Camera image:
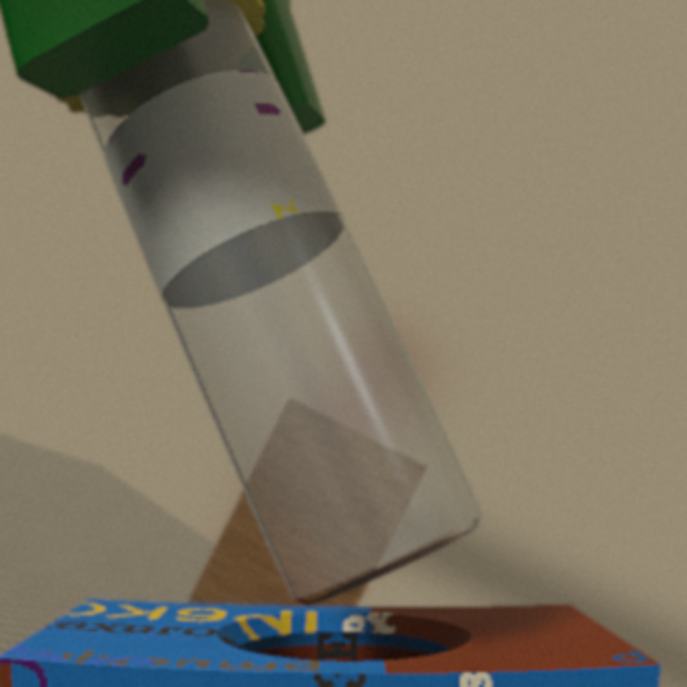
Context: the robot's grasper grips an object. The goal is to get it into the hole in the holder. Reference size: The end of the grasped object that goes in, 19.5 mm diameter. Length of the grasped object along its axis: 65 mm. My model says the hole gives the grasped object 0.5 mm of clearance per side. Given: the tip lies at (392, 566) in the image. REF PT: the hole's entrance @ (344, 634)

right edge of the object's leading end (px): (477, 526)
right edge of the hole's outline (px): (452, 634)
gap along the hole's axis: 6.5 mm
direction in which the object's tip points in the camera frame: [0.41, 0.89, -0.19]
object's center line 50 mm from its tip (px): (187, 113)

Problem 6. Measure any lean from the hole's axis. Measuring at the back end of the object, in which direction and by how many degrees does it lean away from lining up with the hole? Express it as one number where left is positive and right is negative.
+25.1°

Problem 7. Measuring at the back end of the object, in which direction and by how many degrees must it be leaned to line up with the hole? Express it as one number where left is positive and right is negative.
-25.1°
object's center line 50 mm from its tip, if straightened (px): (393, 52)
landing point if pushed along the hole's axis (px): (391, 634)
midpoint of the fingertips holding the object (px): (192, 100)

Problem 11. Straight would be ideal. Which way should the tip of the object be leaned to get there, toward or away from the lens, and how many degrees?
Away from the lens, 5.0°
